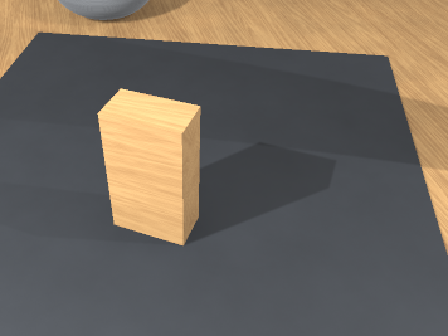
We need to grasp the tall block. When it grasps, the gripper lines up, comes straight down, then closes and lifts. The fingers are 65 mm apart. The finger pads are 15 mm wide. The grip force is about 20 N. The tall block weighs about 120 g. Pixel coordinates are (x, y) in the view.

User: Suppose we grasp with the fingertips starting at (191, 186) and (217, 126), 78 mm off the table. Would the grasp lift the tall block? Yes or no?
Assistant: Yes
